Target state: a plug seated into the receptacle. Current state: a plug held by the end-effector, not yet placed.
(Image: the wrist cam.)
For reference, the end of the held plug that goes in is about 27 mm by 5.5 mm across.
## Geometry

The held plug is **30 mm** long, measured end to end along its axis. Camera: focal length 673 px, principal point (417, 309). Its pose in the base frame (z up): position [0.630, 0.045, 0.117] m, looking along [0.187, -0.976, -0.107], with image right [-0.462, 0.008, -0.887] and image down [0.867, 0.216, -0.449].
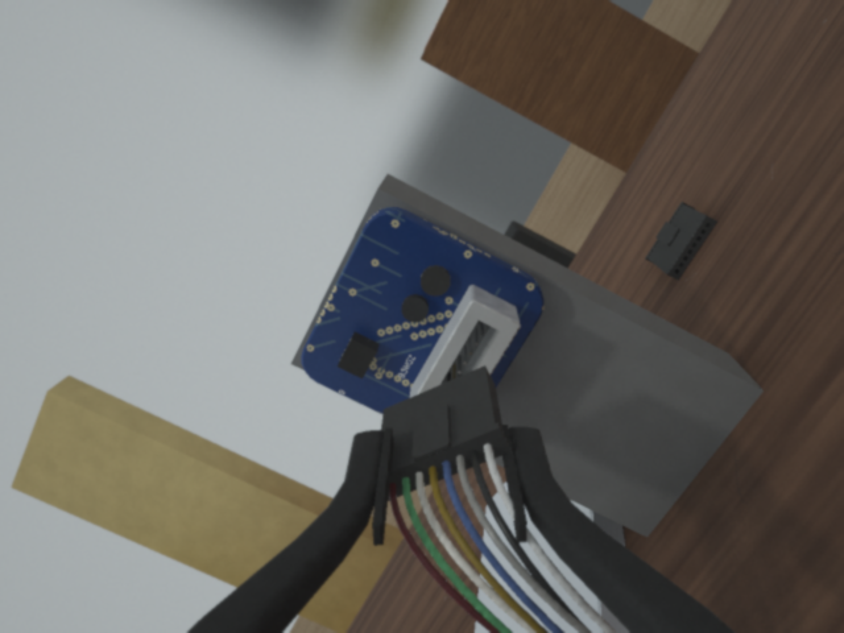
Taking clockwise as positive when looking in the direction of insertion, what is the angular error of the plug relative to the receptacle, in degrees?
36.4°

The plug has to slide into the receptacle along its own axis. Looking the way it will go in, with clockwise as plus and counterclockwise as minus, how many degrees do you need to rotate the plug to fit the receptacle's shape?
-36.4°

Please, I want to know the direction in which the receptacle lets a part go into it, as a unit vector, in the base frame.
[-0.14, -0.99, 0.00]

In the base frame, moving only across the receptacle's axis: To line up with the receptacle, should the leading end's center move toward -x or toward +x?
-x

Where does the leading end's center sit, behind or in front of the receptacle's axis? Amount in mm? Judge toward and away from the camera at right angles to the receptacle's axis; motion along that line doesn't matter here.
behind, 2.1 mm

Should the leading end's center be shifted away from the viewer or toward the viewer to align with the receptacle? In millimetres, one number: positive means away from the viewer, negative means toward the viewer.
-2.1

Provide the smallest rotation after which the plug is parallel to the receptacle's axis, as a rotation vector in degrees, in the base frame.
[2, 0, 0]

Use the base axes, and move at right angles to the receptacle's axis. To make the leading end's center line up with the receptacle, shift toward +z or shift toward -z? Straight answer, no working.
-z

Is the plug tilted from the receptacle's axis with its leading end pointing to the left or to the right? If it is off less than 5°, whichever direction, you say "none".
none

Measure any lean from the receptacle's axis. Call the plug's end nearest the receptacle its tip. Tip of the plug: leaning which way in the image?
Left

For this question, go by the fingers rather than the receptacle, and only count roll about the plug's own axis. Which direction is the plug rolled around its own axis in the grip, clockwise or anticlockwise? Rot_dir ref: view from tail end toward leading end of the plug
anticlockwise

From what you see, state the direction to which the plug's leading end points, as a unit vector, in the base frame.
[-0.14, -0.99, 0.04]

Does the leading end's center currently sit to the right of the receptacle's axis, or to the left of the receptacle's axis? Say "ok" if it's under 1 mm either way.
left
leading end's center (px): (438, 396)
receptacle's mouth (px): (462, 370)
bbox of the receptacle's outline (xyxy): [426, 319, 500, 417]
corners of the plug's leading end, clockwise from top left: (383, 408), (485, 364), (494, 383), (393, 426)
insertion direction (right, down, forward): [0.06, -0.34, 0.94]

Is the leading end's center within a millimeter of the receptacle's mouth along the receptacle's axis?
no
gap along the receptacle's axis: 10.7 mm
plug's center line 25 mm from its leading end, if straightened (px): (435, 452)
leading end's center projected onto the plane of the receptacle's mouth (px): (439, 376)
